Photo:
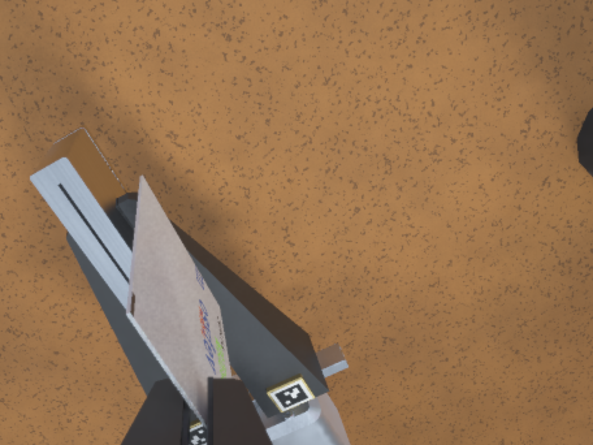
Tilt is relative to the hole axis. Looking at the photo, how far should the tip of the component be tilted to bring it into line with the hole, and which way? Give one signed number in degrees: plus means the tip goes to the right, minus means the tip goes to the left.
2°

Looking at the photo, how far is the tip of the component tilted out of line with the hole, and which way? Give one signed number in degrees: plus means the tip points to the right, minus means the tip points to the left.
-2°

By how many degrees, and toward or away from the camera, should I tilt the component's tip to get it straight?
2 degrees, toward the camera.

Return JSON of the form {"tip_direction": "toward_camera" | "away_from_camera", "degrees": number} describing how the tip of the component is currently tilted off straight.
{"tip_direction": "away_from_camera", "degrees": 2}

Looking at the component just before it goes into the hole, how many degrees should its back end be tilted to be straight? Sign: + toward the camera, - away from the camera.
-2°

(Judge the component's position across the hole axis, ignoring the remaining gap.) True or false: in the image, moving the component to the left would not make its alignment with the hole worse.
True

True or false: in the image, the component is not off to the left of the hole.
True

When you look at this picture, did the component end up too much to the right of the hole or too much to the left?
right

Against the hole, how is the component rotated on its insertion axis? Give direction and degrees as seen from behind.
Clockwise 2°

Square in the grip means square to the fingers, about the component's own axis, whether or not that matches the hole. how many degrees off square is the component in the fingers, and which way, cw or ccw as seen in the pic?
27° ccw

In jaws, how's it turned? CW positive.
-27°

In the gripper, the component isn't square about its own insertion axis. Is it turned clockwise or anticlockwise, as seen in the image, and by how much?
anticlockwise, 27°

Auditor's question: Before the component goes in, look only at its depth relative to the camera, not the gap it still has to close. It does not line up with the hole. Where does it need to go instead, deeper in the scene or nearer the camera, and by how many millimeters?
Deeper in the scene, 7.6 mm

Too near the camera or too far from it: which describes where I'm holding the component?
Too near the camera.

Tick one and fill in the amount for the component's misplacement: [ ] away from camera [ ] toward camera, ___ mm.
Toward camera, 7.6 mm
